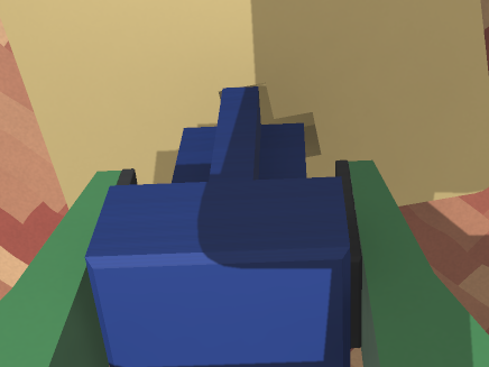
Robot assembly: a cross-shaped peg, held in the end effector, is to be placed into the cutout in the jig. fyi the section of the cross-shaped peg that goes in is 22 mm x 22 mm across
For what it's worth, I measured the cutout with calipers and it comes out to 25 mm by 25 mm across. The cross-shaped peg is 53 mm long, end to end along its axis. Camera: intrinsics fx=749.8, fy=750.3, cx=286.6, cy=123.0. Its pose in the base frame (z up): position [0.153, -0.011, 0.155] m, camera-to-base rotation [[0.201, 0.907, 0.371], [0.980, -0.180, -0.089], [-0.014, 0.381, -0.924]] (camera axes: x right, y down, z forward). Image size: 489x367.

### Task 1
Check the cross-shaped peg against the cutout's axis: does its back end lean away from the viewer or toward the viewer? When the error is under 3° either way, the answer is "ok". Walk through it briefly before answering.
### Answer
If it were straight, the cross-shaped peg would be seen about 24° from end-on
It's seen about 31° from end-on
Its back end leans 31 - 24 = 7° away from the viewer, so its tip points toward the viewer
Answer: Away
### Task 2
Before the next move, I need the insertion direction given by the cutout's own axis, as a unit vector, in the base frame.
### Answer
[0.00, 0.00, -1.00]
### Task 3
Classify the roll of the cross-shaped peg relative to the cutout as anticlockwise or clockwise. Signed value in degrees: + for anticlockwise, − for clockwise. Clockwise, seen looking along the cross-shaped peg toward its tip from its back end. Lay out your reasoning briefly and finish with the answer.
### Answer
Across its tip, its midline runs from (192, 139) to (298, 135)
Matched to the cutout, that would run from (193, 146) to (297, 127)
So it's rolled about 9° clockwise
Answer: -9
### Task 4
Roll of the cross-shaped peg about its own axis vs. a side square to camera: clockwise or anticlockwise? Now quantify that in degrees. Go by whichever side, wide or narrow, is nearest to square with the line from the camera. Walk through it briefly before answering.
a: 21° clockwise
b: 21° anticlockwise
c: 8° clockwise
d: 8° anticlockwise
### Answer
Across its tip, its midline runs from (192, 139) to (298, 135)
Square to the camera, that would run from (191, 133) to (298, 141)
So it's rolled about 8° anticlockwise
Answer: d
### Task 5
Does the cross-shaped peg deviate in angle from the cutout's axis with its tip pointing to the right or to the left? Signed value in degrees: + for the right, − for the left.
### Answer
-2
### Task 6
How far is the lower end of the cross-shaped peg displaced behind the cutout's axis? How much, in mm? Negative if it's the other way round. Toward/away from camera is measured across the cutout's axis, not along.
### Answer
-5.5
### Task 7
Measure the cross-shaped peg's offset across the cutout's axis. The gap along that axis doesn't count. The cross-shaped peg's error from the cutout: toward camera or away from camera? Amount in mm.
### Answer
Toward camera, 5.5 mm.
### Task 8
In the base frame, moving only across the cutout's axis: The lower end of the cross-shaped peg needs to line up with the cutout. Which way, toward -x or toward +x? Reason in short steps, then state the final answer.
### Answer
Move to the right ≈ 2.2 mm, along [0.35, 0.94, 0.00]
Move away from the viewer ≈ 5.5 mm, along [0.94, -0.35, 0.00]
x: 2.2 × 0.35 + 5.5 × 0.94 = 5.9 mm
Answer: +x
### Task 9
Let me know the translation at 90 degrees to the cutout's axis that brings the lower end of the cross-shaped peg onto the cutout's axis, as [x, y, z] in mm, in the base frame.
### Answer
[6.0, 0.2, 0.0]
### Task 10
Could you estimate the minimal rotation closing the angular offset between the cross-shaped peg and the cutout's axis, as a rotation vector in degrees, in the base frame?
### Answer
[0, -7, 0]
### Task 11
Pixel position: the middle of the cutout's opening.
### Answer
(255, 144)
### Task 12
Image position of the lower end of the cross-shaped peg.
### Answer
(245, 137)
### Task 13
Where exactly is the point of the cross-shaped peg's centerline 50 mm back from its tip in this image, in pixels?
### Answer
(228, 336)
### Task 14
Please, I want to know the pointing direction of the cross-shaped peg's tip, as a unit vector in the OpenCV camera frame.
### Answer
[-0.01, -0.49, 0.87]
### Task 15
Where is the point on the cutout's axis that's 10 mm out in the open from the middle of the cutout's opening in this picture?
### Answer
(252, 166)
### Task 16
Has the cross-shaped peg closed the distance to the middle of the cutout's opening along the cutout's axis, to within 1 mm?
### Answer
No
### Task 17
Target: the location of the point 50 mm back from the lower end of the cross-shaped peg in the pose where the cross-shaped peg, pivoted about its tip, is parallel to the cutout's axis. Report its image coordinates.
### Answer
(218, 297)
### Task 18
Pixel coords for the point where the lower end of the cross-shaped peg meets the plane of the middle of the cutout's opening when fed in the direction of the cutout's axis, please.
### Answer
(248, 117)
